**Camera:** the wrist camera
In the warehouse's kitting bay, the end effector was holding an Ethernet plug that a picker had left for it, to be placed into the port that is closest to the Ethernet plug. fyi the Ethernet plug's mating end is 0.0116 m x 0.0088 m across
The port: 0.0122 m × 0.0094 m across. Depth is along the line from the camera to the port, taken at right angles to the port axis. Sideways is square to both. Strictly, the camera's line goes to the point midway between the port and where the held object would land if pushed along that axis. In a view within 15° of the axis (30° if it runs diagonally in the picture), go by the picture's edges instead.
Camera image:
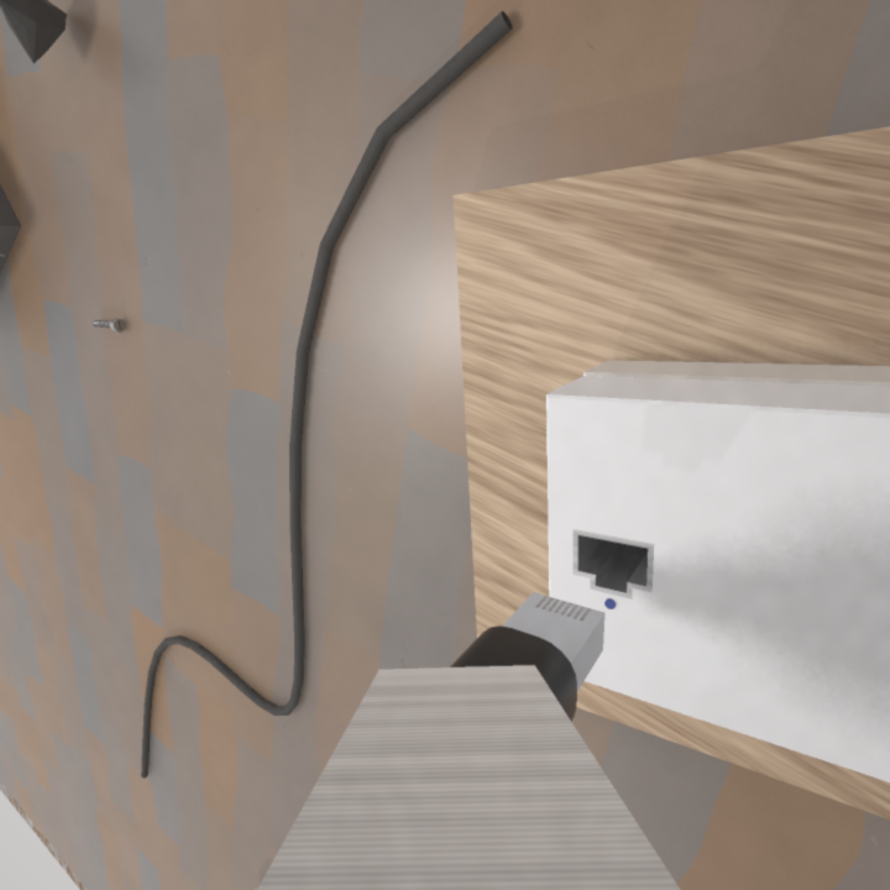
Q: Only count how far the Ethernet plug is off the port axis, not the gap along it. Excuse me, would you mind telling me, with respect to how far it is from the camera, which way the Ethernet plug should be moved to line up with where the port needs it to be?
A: Nearer the camera
